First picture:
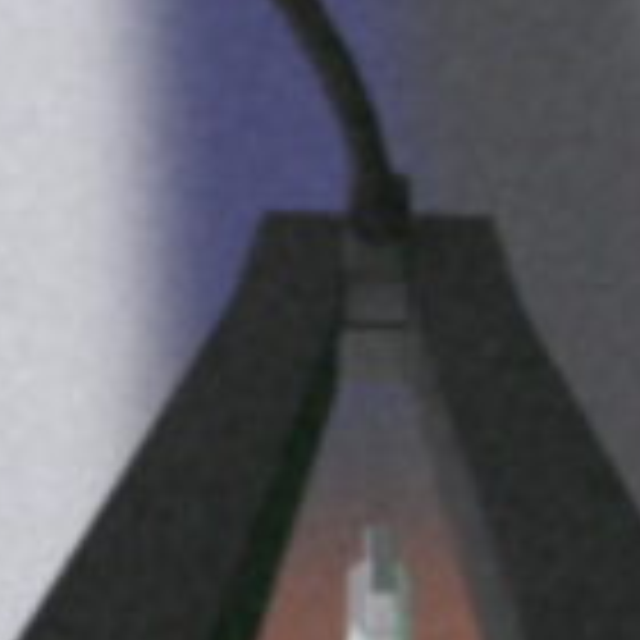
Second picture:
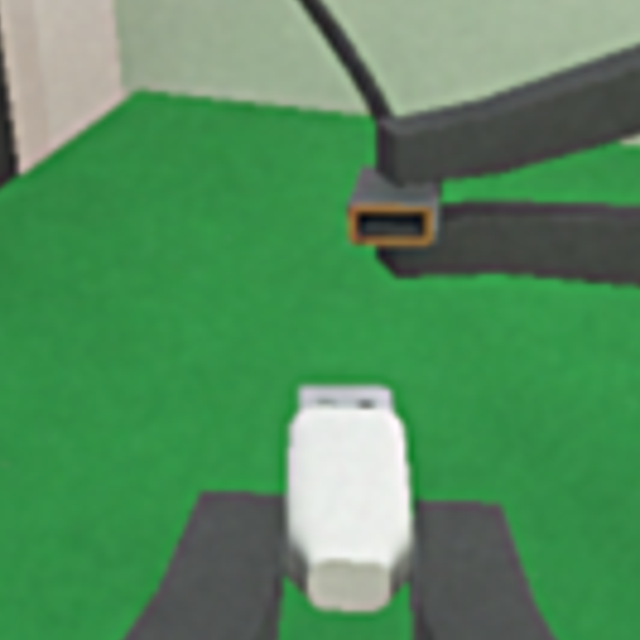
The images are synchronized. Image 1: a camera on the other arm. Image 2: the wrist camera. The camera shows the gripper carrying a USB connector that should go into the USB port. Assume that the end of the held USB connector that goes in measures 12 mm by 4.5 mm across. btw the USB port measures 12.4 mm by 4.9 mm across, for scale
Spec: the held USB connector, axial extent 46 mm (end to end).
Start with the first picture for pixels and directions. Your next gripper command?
Tilt the USB connector's rear end 7° farther from the camera, pivoting on its tip. Twist it 3° counterclockwise, as seen from its rear end. Move the USB connector 1.7 mm left. Then slide it straight in.
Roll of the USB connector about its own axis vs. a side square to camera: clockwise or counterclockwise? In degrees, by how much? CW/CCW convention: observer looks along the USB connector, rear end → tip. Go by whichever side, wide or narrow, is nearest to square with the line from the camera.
Clockwise, 4°
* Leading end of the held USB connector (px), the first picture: (381, 559)
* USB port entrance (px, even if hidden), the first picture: (375, 331)
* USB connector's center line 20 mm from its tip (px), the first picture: (379, 622)
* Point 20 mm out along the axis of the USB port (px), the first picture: (373, 410)
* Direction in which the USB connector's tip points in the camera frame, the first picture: [0.01, -0.76, -0.65]
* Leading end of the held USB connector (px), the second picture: (345, 402)
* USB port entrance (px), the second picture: (390, 225)
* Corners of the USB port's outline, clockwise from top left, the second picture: (354, 210), (426, 212), (426, 239), (355, 237)
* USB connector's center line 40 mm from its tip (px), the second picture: (348, 557)
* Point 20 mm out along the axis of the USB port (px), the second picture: (380, 265)
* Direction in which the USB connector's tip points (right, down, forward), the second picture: [0.00, -0.36, 0.93]
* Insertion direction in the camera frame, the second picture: [0.12, -0.37, 0.92]
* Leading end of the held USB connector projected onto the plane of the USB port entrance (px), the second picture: (389, 234)
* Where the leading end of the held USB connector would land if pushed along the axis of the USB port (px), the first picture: (388, 330)
